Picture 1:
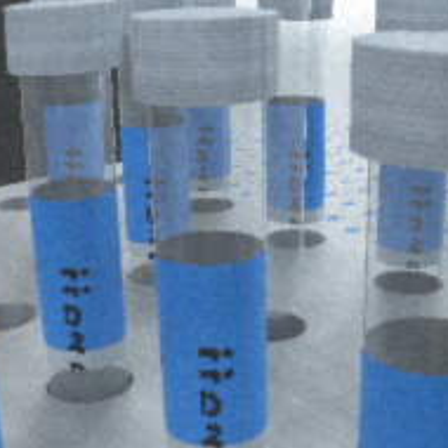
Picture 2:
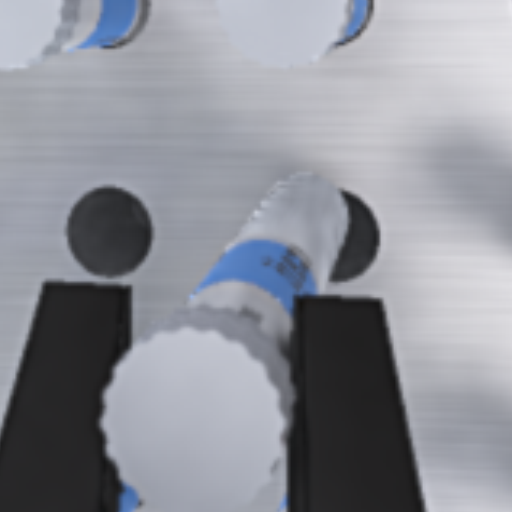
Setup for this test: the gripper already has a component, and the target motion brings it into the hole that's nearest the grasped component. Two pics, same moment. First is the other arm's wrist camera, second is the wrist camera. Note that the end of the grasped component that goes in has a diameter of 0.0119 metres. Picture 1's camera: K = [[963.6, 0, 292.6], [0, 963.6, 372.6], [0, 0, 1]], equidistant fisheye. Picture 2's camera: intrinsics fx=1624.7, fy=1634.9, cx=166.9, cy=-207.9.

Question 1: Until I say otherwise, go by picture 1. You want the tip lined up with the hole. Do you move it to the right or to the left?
Right
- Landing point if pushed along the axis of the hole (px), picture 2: [310, 211]
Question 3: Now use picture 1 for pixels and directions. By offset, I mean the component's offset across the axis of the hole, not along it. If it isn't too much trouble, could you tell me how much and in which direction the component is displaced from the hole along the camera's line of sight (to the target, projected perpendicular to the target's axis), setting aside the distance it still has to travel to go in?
4.6 mm toward the camera
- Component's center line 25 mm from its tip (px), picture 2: [287, 250]
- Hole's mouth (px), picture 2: [334, 235]
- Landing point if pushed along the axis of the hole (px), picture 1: [263, 337]
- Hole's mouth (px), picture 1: [266, 326]
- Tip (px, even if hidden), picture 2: [306, 216]
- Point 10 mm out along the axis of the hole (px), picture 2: [327, 245]
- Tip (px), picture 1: [262, 306]
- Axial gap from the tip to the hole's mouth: 5.3 mm
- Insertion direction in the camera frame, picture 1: [0.00, 0.90, 0.44]
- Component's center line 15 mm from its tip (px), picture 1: [264, 213]
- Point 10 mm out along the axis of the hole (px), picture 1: [266, 268]
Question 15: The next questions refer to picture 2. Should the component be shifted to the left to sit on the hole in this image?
No
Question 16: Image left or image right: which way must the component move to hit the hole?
Image right
